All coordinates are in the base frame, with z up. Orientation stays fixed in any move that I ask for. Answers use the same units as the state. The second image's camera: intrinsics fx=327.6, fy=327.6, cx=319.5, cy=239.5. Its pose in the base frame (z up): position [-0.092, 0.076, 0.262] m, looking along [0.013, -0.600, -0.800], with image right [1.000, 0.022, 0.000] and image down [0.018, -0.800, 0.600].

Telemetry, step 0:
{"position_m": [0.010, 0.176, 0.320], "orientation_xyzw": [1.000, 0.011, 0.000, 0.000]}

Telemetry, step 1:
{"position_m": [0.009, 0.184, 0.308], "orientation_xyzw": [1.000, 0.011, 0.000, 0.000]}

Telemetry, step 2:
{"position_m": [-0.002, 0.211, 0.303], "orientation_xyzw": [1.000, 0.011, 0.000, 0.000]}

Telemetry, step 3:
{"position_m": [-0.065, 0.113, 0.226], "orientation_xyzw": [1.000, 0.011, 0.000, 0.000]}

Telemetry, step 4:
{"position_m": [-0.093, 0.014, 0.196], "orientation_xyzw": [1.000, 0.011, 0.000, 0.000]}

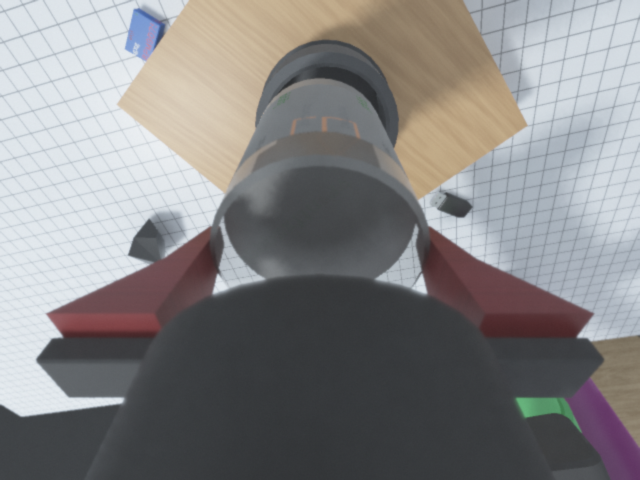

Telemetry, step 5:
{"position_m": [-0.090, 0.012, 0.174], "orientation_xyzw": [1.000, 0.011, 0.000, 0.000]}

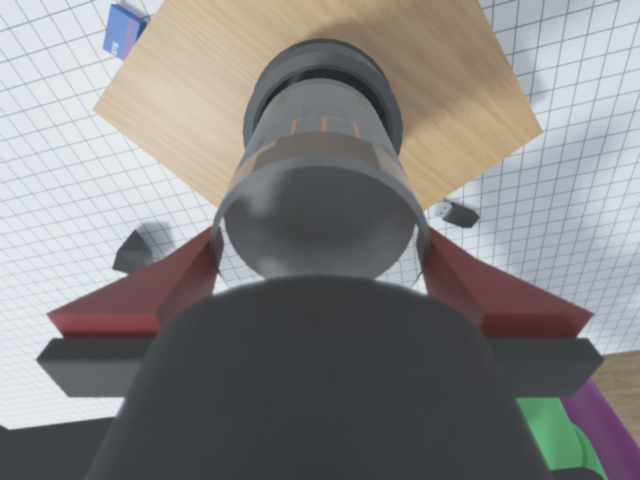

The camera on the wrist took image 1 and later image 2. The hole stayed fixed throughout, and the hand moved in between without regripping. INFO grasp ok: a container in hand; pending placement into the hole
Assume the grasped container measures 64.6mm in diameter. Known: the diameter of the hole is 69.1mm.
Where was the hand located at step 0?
[0.010, 0.176, 0.320]
